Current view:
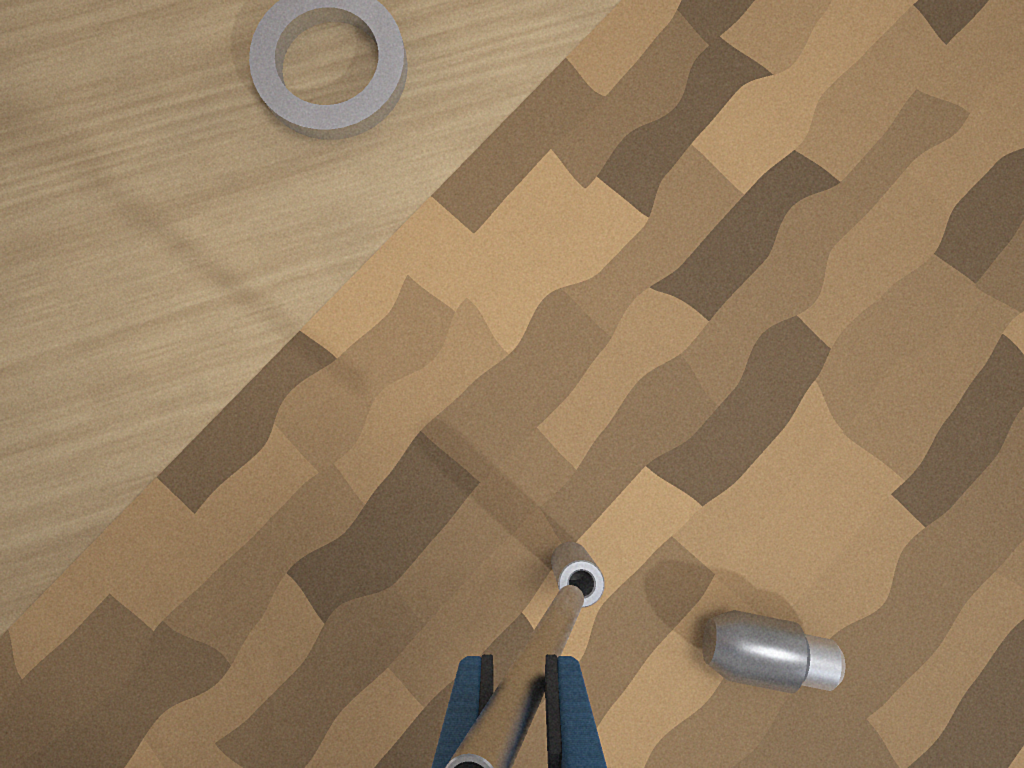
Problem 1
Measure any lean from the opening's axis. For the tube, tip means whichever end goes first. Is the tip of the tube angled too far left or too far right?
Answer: Too far right
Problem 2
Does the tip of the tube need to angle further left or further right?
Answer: Further left
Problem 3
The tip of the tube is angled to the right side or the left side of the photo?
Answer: It is angled to the right side.
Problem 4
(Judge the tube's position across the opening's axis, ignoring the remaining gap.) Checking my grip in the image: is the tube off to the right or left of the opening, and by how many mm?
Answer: Left, 4.3 mm
